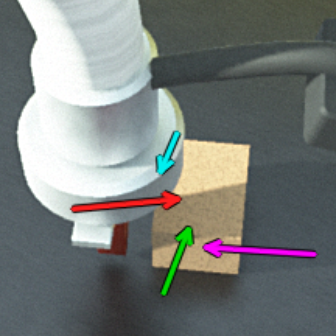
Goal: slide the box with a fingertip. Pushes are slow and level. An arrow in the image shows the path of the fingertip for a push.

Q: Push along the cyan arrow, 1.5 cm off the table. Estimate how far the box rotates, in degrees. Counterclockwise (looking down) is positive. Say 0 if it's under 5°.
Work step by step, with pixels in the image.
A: The push goes from [176, 133] to [160, 171].
In the image, it goes mostly down.
The center of mass is at [201, 205].
The push's line passes left of the center of mass.
Pushing down, left of the center of mass, turns it counterclockwise.
Answer: 13
